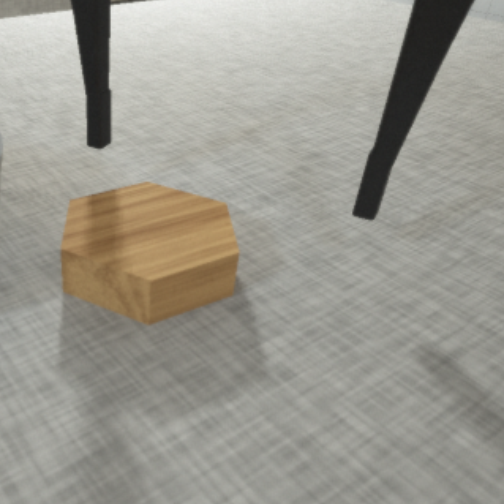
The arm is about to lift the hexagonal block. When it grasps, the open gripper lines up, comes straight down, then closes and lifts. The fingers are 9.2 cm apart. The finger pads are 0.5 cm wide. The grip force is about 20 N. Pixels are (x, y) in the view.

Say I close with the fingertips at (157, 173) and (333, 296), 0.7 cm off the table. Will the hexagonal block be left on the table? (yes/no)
yes
